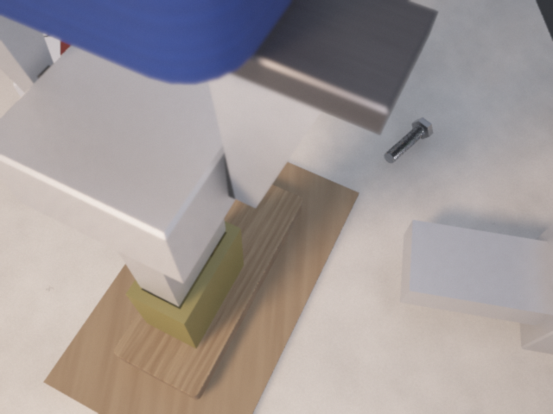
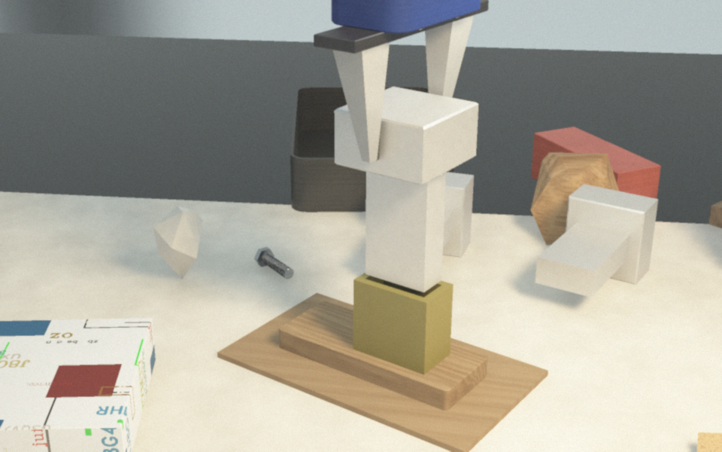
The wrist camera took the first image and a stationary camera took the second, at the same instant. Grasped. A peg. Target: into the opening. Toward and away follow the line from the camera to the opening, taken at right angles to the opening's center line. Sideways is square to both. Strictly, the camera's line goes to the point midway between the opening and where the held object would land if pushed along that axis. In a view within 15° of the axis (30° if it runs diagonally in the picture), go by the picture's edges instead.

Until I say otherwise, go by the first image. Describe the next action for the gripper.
It's lined up and straight, so slide it straight in.
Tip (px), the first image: (184,257)
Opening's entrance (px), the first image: (185,260)
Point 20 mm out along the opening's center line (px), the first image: (178,240)
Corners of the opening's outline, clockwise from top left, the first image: (190,215), (226,232), (180,309), (141,289)
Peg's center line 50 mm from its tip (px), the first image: (164,200)
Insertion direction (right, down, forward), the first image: [-0.04, 0.47, 0.88]
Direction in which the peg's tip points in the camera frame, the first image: [-0.04, 0.47, 0.88]
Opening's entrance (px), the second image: (403,281)
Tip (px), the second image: (403,277)
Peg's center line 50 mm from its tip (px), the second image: (405,193)
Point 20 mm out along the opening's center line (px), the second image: (403,249)
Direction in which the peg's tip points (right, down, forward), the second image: [0.00, 0.92, 0.39]
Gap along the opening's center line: 3.0 mm
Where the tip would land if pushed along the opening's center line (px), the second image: (403,281)
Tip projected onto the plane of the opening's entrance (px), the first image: (185,260)
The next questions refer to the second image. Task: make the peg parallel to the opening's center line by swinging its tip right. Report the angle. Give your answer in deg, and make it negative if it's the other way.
0
